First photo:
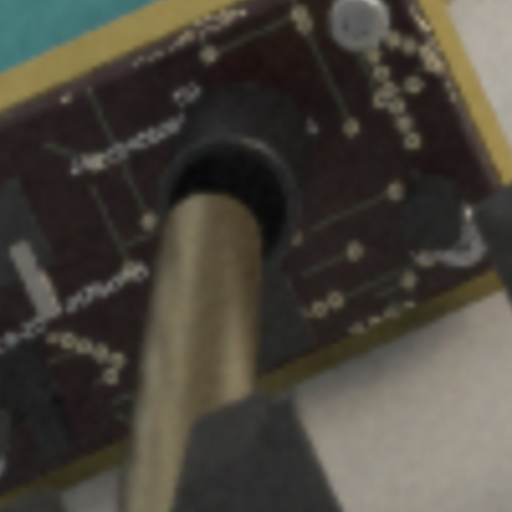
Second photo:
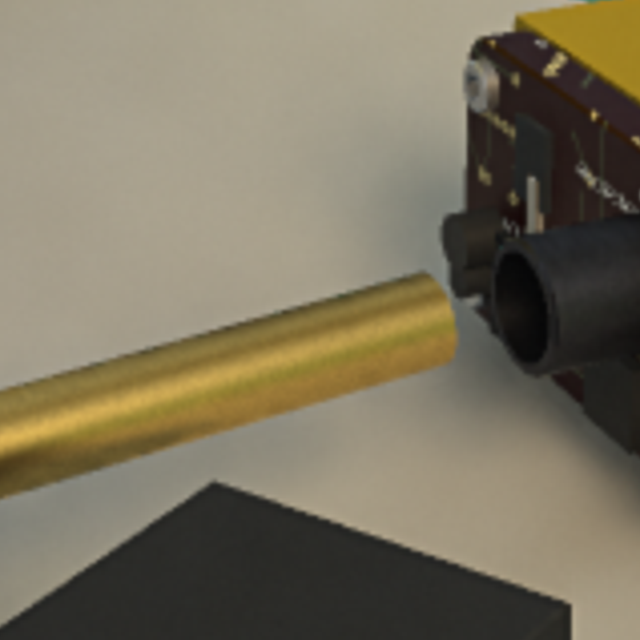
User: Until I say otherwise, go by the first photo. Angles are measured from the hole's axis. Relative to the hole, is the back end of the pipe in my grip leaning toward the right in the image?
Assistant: Yes
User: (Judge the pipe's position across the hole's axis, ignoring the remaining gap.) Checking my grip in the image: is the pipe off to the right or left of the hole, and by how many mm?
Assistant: Left, 1 mm
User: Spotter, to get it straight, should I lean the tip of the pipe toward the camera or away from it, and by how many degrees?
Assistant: Toward the camera, 2°
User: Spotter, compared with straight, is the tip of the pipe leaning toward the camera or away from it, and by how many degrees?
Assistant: Away from the camera, 2°
